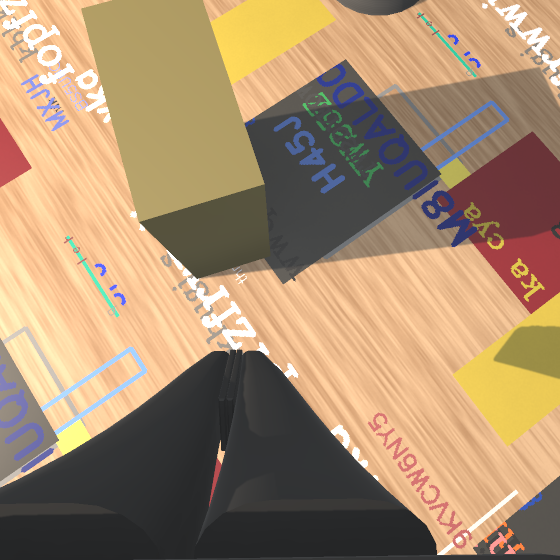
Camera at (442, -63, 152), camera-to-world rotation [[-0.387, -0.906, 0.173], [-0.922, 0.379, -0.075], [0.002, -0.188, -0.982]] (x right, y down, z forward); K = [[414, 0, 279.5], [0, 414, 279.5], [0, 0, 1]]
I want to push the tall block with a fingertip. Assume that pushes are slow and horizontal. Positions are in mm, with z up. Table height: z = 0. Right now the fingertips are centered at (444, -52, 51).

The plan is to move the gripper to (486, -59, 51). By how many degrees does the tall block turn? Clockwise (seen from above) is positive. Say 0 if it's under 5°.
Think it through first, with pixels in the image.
The push goes from (237, 371) to (200, 203).
In the image, it goes mostly up.
The center of mass is at (196, 159). Projected to the push's height, it's at (183, 127).
The push's line passes through the center of mass.
Pushing up, through the center of mass, slides it with almost no turn.
Answer: 0

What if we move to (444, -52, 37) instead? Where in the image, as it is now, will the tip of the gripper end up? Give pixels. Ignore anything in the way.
(242, 369)
